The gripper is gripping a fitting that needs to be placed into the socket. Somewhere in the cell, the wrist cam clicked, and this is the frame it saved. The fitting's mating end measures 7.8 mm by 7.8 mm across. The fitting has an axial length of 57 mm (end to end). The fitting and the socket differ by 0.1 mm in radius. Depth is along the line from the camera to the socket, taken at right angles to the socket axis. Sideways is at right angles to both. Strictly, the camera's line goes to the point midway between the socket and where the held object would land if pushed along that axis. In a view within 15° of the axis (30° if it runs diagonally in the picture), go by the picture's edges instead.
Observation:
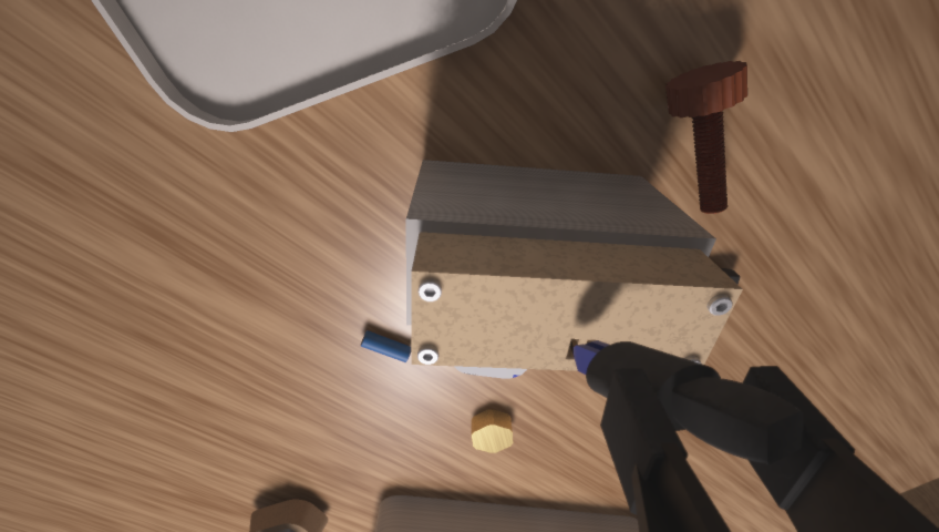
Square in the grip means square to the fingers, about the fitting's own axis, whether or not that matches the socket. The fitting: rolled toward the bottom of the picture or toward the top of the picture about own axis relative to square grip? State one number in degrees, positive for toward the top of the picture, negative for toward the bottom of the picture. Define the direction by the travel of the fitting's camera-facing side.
-5
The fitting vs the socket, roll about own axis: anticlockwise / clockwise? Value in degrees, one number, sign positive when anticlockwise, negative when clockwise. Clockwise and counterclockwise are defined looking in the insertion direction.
+5
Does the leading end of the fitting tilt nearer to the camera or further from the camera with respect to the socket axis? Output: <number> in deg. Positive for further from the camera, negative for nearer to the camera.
+16
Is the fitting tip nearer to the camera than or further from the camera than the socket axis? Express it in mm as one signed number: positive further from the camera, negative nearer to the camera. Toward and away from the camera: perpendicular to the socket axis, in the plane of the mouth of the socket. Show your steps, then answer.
Leading end at [578, 351], socket at [581, 349]
Gap along the axis ≈ 6.4 mm
Pushed straight in, it lands at [573, 337]
Its miss has a component of 14.0 px nearer to the camera
Scale that way ≈ 2.29 px/mm
Offset = 14.0 / 2.29 = 6.1 mm
=> -6.1
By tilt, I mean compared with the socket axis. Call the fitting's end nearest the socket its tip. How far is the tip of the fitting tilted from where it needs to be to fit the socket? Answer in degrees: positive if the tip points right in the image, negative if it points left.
-30°
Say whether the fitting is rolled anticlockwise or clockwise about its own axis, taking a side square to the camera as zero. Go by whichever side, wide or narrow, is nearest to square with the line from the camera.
anticlockwise
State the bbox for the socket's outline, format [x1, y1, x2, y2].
[566, 339, 596, 359]
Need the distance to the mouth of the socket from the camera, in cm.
13.8 cm
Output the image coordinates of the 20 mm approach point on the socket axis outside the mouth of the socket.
[599, 398]
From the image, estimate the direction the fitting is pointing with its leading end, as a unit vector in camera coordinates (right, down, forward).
[-0.40, -0.07, 0.92]
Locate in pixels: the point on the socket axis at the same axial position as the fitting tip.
[586, 363]
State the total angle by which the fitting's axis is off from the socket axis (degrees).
34 degrees
